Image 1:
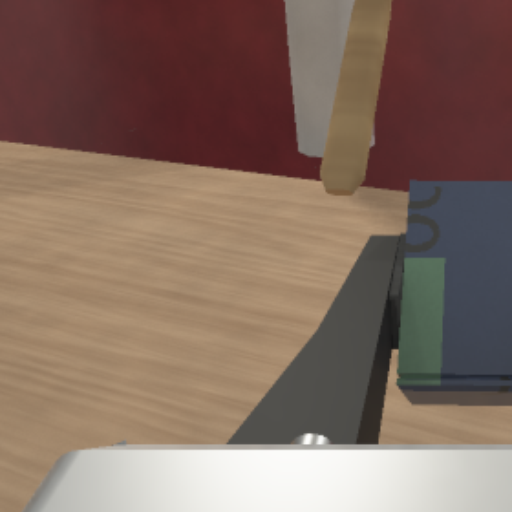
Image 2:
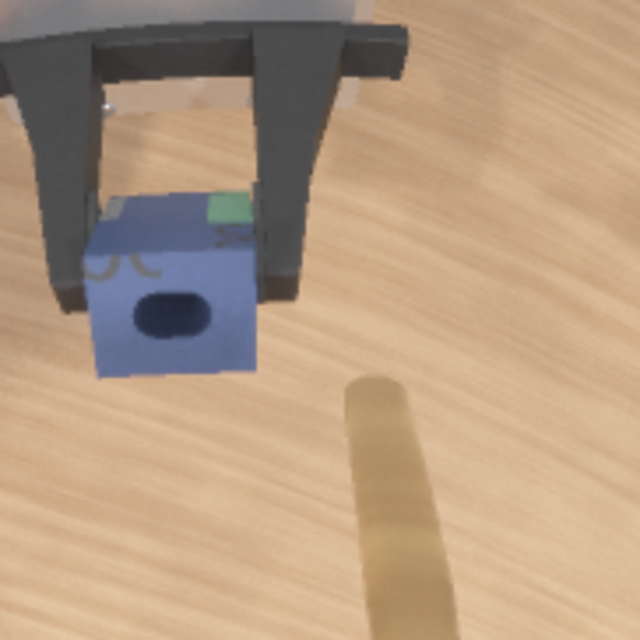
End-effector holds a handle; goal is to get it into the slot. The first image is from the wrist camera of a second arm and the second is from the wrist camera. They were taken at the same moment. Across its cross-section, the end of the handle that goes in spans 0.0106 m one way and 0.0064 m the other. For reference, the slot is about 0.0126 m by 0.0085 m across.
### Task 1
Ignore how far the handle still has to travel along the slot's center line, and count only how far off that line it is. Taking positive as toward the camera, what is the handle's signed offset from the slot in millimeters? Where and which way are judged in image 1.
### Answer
-14.1 mm
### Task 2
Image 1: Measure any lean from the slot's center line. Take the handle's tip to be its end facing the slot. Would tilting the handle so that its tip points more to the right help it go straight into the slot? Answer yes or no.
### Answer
yes
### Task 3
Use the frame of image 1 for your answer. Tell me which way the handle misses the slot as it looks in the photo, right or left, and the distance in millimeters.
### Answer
Left, 30.5 millimeters
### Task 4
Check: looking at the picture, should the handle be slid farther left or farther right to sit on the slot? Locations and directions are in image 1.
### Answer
Farther right
